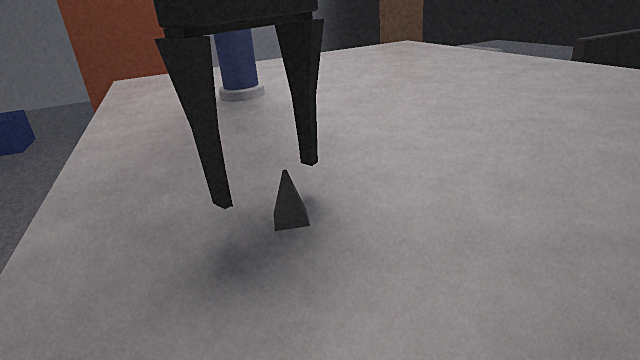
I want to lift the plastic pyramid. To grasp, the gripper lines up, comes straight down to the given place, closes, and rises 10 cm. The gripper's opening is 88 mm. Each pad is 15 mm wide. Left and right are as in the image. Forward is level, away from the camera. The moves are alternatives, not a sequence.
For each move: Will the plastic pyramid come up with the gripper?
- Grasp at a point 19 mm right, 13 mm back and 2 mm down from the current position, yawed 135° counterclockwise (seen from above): Yes
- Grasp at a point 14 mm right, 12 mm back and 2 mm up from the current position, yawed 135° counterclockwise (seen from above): Yes
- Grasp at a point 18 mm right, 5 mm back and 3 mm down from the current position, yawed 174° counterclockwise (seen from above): Yes
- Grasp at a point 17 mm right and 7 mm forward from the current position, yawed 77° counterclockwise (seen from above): No
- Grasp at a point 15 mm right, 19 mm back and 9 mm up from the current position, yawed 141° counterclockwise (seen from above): Yes
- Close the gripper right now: No
